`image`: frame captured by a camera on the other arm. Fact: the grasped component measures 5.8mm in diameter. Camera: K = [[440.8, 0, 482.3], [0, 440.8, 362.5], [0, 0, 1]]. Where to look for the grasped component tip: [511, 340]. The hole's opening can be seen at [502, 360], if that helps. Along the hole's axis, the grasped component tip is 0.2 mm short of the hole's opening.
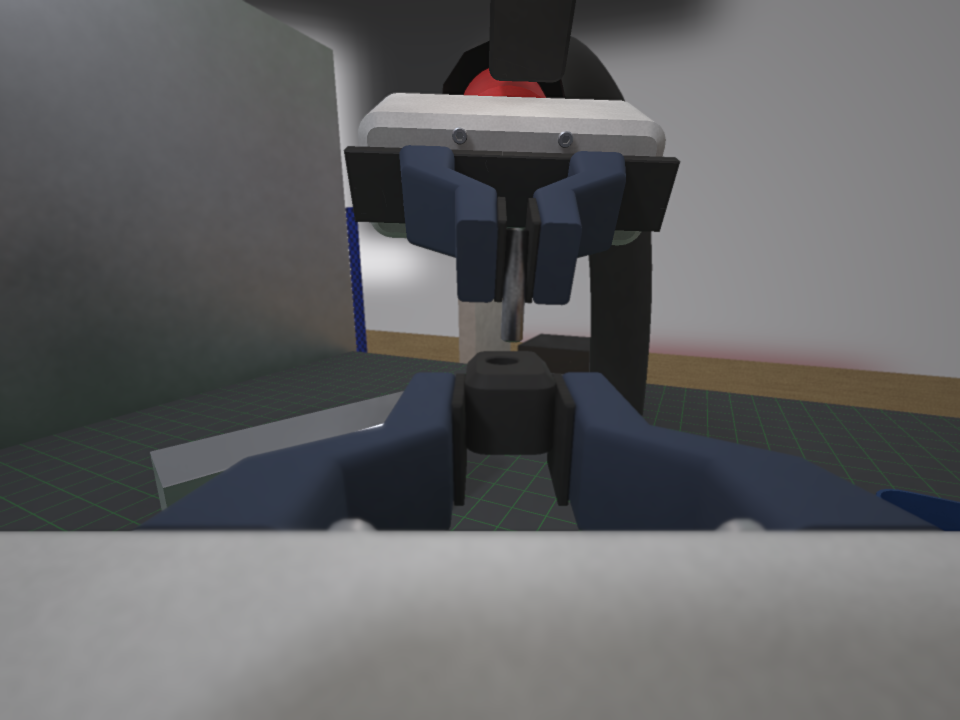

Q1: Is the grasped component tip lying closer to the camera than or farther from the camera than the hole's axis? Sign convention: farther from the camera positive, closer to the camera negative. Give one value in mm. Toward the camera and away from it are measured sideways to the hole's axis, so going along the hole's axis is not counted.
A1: 20.1
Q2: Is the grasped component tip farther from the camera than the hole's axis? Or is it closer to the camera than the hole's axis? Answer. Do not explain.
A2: Farther
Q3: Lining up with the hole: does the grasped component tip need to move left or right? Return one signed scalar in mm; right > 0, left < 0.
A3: -2.2
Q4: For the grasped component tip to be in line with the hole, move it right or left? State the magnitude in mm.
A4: 2.2 mm left
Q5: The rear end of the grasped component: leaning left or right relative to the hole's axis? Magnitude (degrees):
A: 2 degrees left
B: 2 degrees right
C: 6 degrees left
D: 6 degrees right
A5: B
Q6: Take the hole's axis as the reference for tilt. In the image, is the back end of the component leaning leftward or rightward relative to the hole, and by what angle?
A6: Rightward, 2°
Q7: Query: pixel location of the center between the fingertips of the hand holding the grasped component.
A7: [516, 265]
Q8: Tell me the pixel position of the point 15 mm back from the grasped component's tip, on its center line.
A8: [514, 282]
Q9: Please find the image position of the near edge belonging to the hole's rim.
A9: [501, 364]
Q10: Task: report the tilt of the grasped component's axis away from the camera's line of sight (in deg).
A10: 77
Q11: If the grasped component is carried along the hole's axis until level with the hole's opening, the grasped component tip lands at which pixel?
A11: [511, 341]
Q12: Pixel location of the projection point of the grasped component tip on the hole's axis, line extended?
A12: [502, 359]
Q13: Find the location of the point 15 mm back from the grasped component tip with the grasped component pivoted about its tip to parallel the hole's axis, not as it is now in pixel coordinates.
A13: [512, 282]
